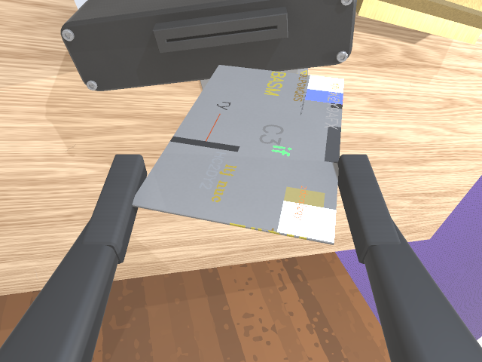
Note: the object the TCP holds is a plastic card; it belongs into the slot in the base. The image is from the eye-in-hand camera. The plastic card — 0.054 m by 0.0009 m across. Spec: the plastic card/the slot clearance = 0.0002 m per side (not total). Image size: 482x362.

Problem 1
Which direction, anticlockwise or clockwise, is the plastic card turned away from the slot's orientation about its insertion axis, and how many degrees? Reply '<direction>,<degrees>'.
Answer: clockwise,7
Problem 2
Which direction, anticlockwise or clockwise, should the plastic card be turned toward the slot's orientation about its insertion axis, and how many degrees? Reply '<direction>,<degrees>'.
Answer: anticlockwise,7
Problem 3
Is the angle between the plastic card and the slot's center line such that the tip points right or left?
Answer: Right
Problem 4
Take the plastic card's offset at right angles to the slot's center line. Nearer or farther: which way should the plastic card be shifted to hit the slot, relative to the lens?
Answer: Nearer
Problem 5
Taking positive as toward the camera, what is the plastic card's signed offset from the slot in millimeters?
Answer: -4.7 mm
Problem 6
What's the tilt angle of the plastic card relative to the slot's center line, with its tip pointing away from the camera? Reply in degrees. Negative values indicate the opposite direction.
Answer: 1
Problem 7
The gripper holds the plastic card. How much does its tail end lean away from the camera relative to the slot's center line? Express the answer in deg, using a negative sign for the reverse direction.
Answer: -1
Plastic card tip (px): (279, 72)
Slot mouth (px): (220, 34)
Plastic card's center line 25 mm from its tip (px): (269, 102)
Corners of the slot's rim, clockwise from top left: (167, 39), (274, 26), (274, 29), (168, 42)
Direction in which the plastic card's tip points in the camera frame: [0.24, -0.67, 0.70]
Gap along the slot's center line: 30.5 mm
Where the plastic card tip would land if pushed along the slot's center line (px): (275, 42)
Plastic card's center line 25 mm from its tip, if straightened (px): (284, 104)
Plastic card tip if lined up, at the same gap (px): (217, 63)
